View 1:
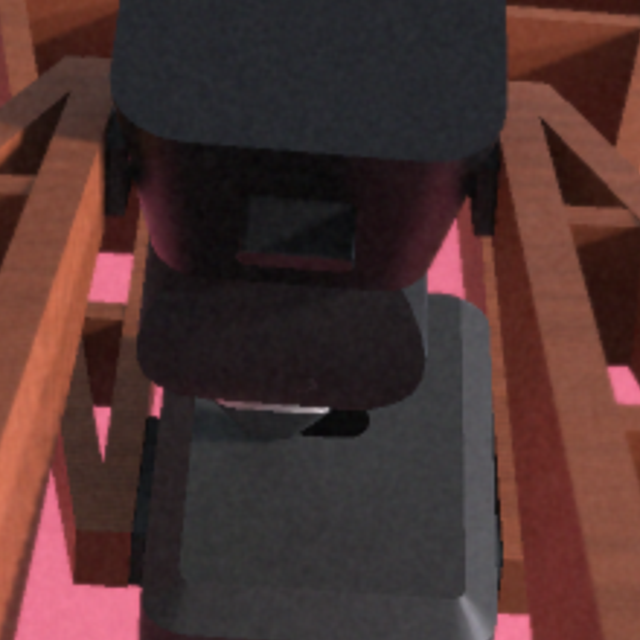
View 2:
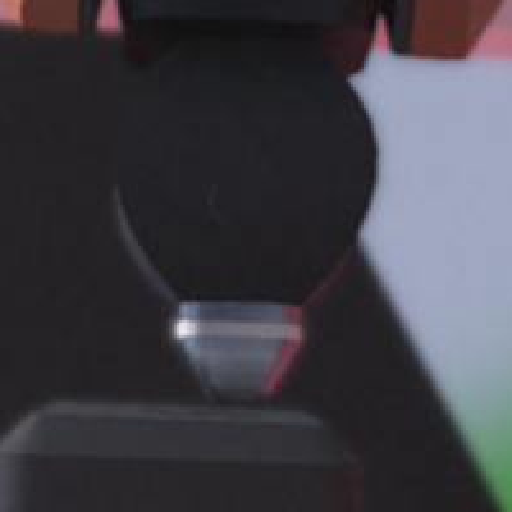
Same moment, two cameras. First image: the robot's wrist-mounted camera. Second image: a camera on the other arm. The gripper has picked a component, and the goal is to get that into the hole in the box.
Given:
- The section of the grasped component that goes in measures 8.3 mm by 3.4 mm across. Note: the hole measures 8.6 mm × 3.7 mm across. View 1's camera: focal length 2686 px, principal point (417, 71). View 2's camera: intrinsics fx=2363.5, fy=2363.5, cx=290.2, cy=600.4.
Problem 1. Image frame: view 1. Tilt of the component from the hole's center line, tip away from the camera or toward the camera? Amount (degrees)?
Away, 8°

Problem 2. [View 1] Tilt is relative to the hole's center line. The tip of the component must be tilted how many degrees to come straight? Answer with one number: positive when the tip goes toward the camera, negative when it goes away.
+8°

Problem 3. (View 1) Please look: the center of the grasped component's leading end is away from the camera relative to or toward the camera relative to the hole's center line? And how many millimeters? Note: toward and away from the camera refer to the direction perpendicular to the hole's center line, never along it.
Toward, 2 mm

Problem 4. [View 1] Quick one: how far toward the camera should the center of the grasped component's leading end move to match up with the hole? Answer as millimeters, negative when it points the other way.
-2

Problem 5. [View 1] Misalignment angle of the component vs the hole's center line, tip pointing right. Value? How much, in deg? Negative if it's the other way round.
-1
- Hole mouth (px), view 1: (306, 416)
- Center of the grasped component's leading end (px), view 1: (270, 428)
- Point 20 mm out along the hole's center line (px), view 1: (329, 188)
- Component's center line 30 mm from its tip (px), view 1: (303, 118)
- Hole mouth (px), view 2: (202, 413)
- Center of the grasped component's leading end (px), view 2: (237, 402)
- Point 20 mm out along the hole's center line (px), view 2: (213, 108)
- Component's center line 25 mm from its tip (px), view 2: (247, 35)
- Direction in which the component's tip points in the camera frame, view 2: [-0.03, 1.00, -0.03]
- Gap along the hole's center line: 1 mm
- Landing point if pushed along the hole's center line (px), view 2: (236, 413)
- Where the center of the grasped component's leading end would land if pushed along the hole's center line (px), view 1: (269, 437)
